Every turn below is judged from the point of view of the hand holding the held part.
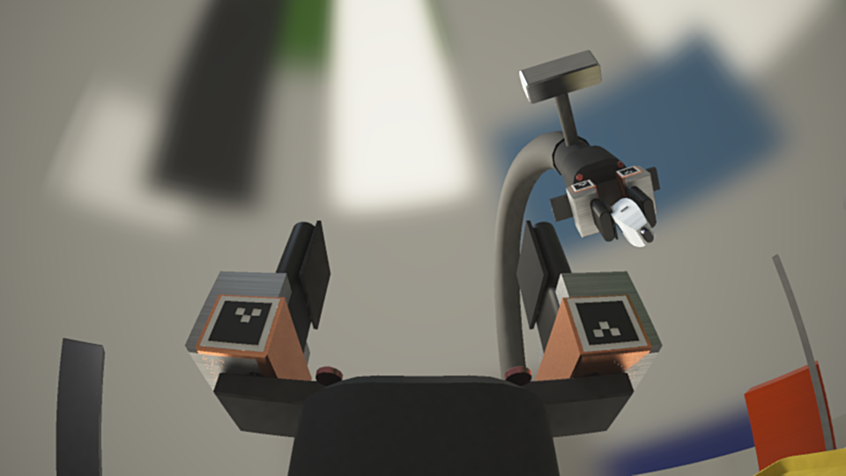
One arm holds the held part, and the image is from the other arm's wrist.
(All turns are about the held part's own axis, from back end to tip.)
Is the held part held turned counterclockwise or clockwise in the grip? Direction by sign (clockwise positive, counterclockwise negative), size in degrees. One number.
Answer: 19
